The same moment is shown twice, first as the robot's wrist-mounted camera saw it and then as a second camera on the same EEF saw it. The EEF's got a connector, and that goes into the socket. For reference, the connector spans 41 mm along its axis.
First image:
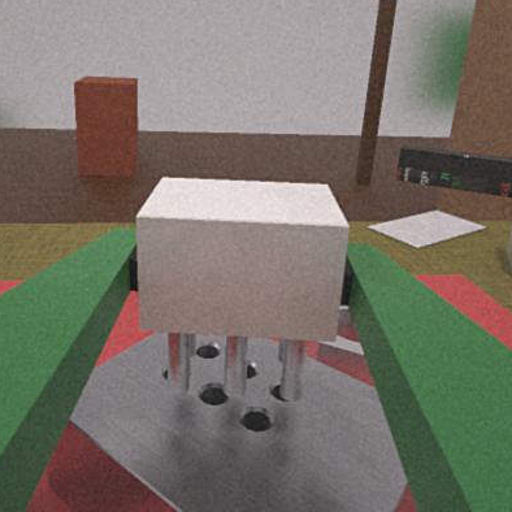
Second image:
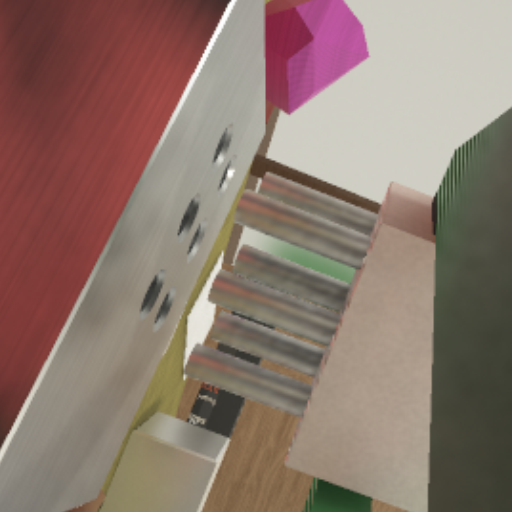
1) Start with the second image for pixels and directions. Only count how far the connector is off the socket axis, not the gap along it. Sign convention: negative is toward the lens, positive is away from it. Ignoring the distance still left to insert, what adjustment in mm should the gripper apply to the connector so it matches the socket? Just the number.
6

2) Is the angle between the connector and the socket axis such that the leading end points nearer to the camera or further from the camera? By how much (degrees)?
Further, 1 degree

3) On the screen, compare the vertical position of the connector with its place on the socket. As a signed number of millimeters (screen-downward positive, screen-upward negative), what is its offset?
+4 mm

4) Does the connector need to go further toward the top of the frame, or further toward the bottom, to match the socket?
Further toward the top

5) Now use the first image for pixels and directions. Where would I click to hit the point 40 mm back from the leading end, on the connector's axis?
[242, 203]

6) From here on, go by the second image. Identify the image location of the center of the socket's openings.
[193, 230]

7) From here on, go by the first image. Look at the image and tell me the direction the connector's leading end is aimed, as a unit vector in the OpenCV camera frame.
[-0.03, 0.95, 0.31]

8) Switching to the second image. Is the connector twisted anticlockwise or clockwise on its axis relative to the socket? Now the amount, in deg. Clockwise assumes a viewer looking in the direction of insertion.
Anticlockwise, 35 degrees

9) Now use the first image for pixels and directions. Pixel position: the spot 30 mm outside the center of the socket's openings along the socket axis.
[236, 269]

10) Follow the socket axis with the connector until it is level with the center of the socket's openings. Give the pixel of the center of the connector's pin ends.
[233, 400]

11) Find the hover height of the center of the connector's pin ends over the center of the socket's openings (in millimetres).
8 mm

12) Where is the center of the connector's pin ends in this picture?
[235, 371]

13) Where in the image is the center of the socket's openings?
[229, 380]

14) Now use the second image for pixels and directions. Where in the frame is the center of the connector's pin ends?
[227, 270]

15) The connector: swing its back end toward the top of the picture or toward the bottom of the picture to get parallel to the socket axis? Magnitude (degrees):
Down, 1 degree

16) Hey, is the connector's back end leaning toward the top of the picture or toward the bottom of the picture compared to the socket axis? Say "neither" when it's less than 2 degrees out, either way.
neither

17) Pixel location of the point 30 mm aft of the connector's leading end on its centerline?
[420, 344]

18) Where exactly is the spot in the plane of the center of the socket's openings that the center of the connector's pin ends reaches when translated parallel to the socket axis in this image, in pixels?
[175, 250]

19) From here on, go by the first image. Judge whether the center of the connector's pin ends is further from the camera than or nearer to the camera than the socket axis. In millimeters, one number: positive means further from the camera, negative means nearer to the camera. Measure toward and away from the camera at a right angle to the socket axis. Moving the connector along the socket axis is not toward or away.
-7

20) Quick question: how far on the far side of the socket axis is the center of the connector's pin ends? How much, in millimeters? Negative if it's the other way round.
-7

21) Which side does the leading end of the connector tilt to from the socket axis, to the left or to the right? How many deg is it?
Right, 1 degree

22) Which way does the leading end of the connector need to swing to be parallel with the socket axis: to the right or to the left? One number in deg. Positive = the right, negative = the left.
-1
